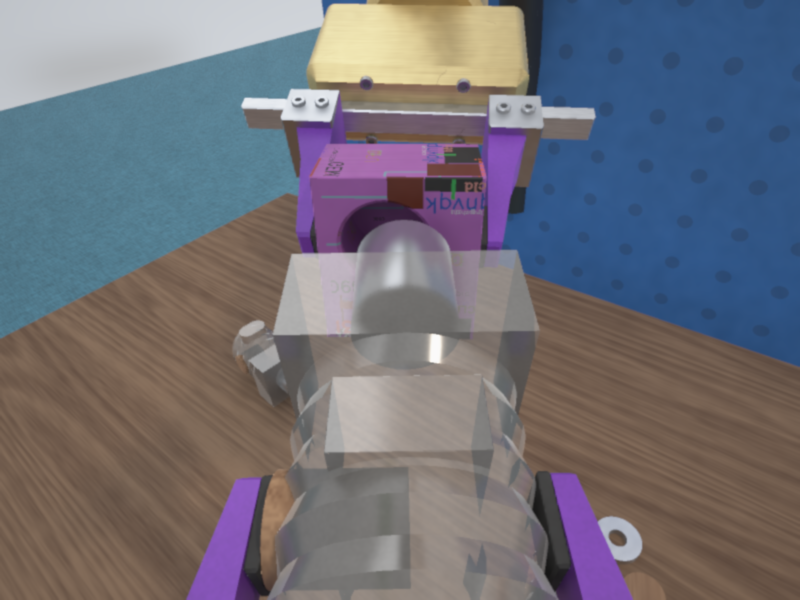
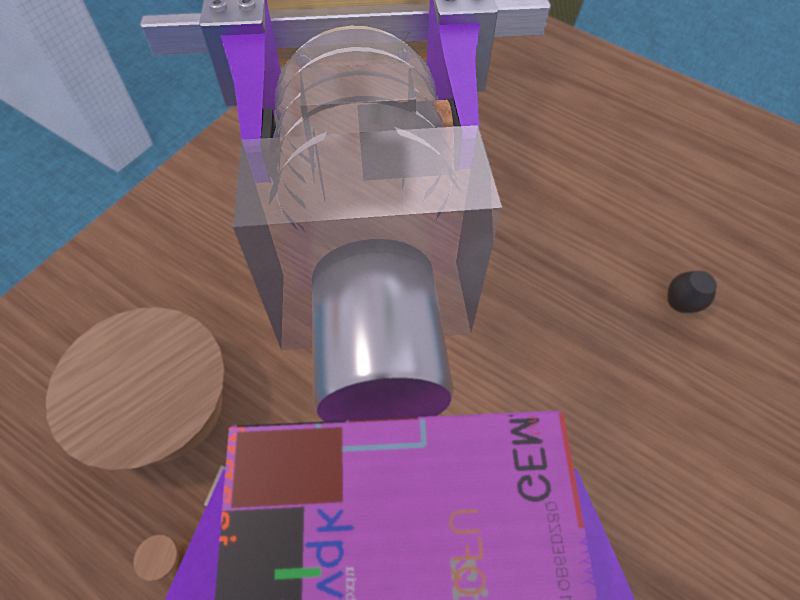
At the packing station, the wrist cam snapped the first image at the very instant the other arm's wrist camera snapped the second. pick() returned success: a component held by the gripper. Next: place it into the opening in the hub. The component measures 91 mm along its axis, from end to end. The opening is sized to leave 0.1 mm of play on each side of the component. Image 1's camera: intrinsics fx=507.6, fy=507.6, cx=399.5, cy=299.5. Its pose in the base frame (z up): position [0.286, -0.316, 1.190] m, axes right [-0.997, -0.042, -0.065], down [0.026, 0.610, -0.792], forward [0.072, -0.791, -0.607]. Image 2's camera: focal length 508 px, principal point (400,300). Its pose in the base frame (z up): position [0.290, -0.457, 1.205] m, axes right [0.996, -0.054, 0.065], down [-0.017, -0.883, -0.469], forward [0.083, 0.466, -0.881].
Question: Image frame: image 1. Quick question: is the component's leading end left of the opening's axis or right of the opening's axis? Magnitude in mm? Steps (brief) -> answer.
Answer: Tip at (403,256), opening at (385,246)
Gap along the axis ≈ 5.9 mm
Pushed straight in, it lands at (404,246)
Its miss has a component of 19.1 px right
Scale that way ≈ 3.57 px/mm
Offset = 19.1 / 3.57 = 5.4 mm
So: Right, 5.4 mm

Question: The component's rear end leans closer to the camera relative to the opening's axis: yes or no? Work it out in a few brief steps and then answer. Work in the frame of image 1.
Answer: Tip at (403,256)
50 mm back along its center line: (407,414)
If it were straight, that would be at (393,386)
The difference has a component of 30.1 px farther from the camera
At about 3.71 px/mm, that's 30.1 / 3.71 = 8.1 mm
Its rear end leans asin(8.1 / 50) = 9° that way, so its tip points closer to the camera
So: No

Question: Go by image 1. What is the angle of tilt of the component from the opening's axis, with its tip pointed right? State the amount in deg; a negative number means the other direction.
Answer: -4
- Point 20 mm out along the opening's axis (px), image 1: (379,284)
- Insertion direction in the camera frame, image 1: [0.05, -0.56, 0.83]
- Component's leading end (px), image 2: (384,407)
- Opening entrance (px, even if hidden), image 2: (417,439)
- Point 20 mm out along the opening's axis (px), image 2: (410,331)
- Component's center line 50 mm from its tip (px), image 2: (366,204)
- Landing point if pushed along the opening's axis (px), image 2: (386,441)
